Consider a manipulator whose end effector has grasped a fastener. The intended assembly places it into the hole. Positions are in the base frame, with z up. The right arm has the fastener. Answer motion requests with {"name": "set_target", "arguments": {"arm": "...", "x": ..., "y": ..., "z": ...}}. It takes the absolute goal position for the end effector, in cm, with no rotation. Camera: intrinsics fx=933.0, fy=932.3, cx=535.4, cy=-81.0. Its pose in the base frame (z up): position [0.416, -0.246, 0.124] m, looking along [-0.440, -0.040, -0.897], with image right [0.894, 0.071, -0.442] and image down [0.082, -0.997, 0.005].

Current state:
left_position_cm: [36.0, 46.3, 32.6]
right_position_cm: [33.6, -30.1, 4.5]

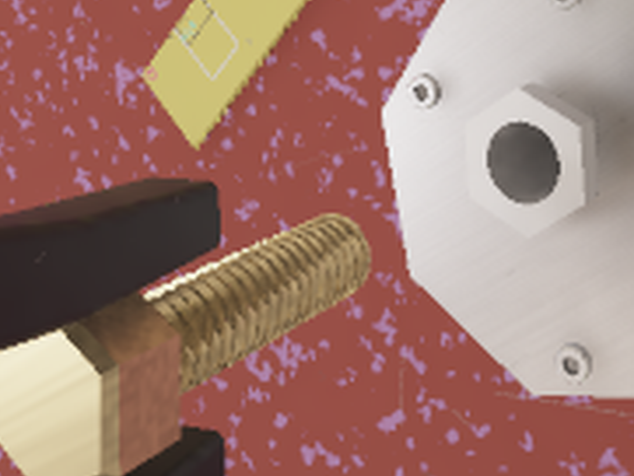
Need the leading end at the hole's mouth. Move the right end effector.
{"name": "set_target", "arguments": {"arm": "right", "x": 35.5, "y": -28.9, "z": 2.5}}
